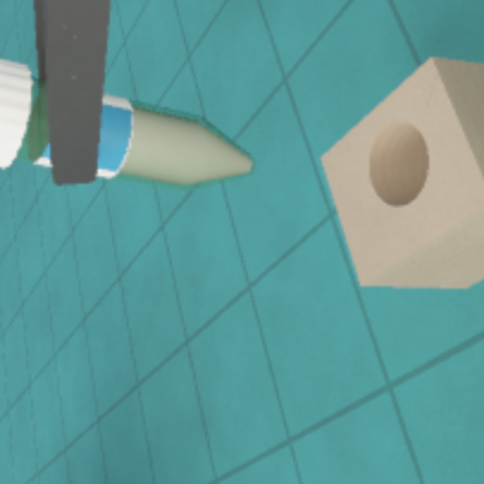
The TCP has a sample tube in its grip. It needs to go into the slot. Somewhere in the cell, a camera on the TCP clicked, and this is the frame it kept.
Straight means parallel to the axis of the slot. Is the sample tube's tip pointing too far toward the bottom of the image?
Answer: Yes

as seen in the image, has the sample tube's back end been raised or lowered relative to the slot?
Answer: it's been raised.

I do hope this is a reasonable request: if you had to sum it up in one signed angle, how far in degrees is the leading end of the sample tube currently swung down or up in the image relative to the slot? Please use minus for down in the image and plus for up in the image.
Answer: -7°

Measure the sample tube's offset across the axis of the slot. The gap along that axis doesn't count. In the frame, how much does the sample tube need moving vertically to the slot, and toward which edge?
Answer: 2.8 mm, toward the top edge

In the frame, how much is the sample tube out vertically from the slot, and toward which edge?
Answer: 2.8 mm, toward the bottom edge

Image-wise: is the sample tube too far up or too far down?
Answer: Too far down

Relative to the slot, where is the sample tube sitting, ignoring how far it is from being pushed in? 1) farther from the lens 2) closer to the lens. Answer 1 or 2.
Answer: 2
